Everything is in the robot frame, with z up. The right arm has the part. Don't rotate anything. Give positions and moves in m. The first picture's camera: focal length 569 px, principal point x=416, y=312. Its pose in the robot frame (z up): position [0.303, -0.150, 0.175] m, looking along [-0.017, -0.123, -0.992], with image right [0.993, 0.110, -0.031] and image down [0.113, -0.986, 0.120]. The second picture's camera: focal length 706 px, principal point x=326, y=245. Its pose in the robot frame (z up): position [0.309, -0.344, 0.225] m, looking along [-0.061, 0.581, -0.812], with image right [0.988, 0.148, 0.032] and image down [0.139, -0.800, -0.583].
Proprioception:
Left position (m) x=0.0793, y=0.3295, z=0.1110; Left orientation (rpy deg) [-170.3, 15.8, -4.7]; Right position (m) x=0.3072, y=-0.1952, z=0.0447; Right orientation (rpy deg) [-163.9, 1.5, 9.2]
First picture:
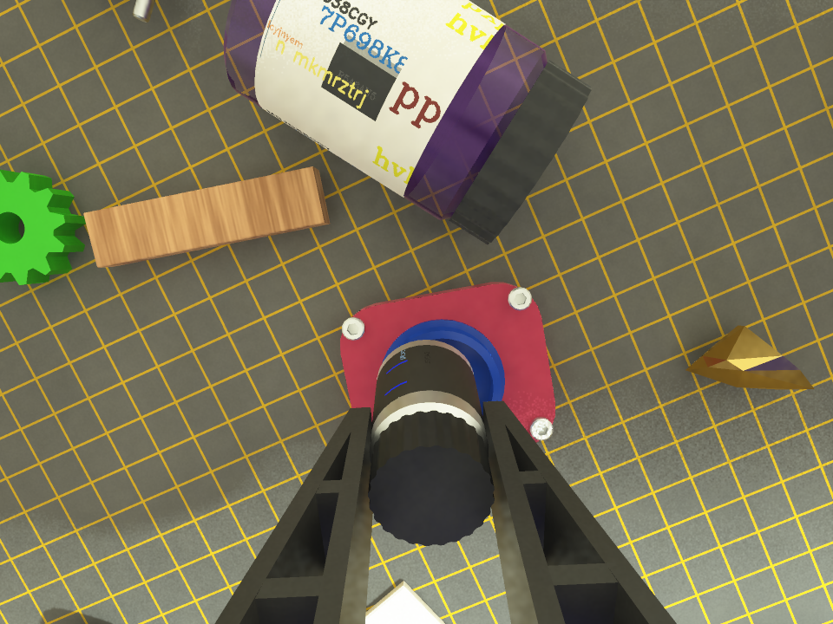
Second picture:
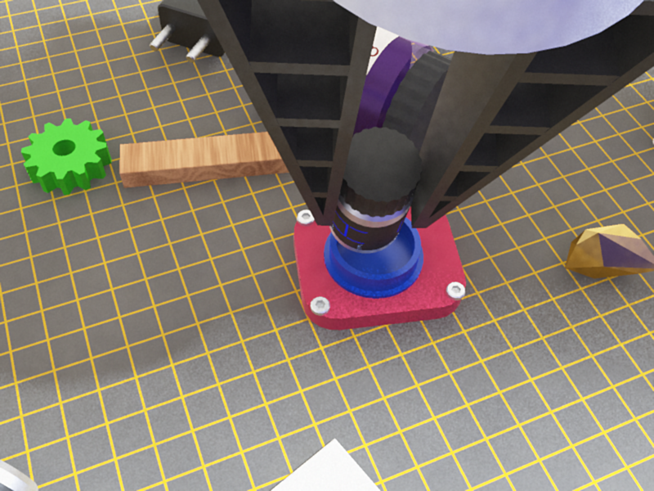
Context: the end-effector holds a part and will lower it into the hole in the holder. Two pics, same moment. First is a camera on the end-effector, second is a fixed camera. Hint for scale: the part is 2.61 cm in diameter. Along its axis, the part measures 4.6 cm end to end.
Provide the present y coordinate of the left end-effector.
0.3295
